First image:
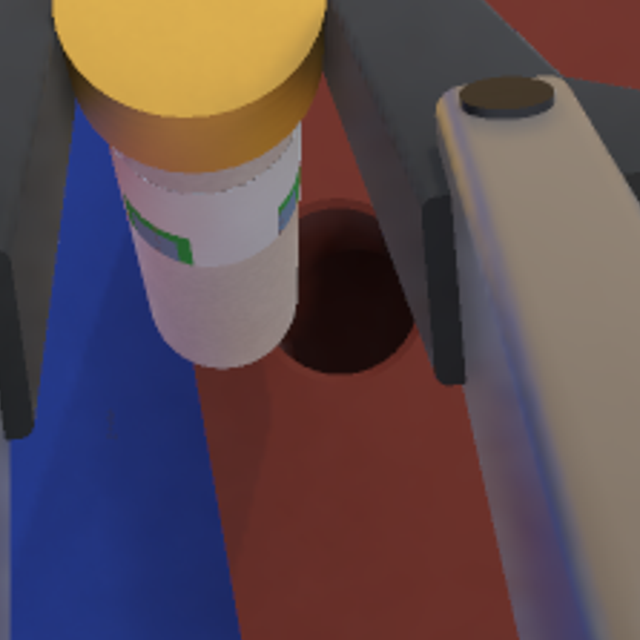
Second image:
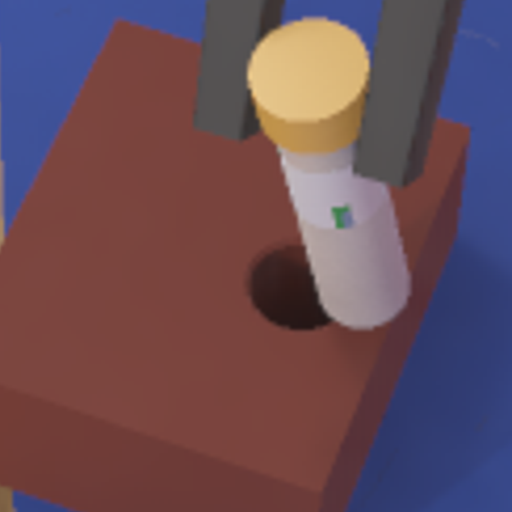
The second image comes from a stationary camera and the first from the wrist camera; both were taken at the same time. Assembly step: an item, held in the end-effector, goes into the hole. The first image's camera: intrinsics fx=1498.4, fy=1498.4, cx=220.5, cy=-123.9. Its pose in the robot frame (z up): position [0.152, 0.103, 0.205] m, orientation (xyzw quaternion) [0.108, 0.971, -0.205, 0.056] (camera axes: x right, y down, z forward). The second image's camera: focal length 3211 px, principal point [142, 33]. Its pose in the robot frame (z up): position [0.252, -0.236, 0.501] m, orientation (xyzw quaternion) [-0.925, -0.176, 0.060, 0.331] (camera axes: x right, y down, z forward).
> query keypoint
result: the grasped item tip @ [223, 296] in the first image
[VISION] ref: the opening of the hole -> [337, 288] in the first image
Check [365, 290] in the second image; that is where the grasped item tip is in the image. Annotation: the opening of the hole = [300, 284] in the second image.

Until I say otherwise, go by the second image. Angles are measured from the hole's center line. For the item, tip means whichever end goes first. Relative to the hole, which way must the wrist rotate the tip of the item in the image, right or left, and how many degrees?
Left, 10 degrees
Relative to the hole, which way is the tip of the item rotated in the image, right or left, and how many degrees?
Right, 10 degrees
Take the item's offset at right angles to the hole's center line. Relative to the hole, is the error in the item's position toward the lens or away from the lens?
Toward the lens
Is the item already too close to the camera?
Yes
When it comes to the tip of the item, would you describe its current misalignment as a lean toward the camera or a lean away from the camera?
Away
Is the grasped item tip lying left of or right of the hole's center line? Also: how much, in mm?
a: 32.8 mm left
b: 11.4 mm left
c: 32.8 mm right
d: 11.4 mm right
d
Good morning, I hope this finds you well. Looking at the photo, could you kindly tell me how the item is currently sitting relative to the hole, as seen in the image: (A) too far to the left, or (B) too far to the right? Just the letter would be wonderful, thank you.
B
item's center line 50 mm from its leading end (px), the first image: [202, 106]
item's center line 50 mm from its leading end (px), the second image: [325, 137]
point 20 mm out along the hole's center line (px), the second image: [305, 217]
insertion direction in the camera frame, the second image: [0.00, 0.63, 0.77]
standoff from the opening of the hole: 5.7 mm
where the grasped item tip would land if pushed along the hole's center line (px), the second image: [363, 309]
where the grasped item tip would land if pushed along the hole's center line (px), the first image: [231, 303]
